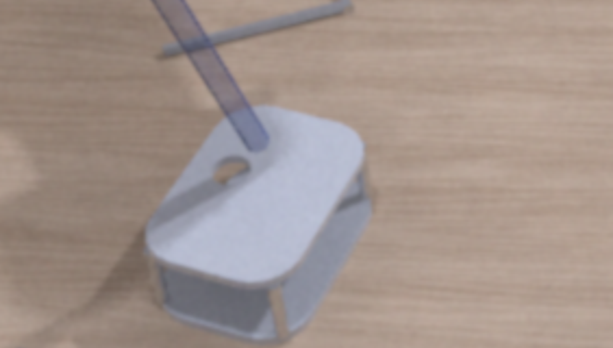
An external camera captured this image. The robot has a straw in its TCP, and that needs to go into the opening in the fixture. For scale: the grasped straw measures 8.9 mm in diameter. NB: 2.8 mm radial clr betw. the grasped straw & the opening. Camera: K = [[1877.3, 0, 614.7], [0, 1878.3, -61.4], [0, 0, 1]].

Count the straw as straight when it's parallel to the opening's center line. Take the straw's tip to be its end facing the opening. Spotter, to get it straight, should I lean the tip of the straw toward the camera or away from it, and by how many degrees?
Toward the camera, 15°

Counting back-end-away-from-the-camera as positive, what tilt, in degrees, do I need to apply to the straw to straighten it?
15 degrees

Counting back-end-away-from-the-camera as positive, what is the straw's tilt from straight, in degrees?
-15 degrees

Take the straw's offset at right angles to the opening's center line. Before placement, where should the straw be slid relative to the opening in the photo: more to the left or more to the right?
It should be slid more to the left.

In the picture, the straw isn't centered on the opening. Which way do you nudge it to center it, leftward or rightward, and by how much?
Leftward, 10.9 mm

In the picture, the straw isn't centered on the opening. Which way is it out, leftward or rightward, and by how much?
Rightward, 10.9 mm

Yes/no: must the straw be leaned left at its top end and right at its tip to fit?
no
